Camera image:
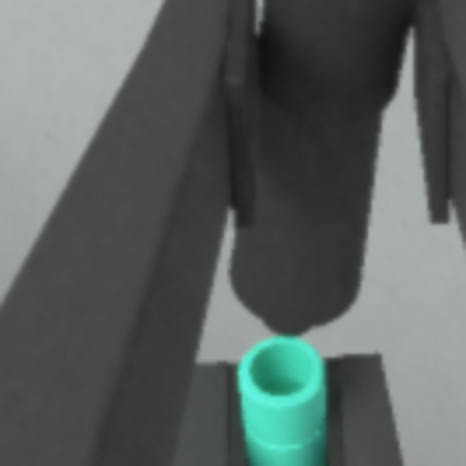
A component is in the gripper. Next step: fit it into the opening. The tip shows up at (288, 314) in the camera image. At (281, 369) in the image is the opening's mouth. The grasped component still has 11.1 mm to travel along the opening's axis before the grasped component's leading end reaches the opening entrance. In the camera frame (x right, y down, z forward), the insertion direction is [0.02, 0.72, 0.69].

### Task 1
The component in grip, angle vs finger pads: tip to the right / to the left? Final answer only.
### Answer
Left

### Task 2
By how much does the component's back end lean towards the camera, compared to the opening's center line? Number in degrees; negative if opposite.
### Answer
+1

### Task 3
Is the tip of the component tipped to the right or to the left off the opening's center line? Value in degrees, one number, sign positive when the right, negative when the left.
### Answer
-8

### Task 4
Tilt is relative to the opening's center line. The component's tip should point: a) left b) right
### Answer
b

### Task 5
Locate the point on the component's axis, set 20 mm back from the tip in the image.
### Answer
(306, 203)

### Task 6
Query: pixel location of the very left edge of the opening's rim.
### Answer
(249, 371)

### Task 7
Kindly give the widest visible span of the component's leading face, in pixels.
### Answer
59

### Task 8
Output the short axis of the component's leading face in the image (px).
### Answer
48

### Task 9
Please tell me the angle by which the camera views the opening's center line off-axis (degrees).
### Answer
35

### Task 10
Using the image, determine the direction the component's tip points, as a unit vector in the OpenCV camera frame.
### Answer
[-0.11, 0.71, 0.70]

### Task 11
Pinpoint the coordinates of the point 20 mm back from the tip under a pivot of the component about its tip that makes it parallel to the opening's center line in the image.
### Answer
(281, 201)

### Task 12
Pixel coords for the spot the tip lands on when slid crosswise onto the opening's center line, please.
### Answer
(277, 313)

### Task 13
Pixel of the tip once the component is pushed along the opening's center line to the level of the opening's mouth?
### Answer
(292, 370)
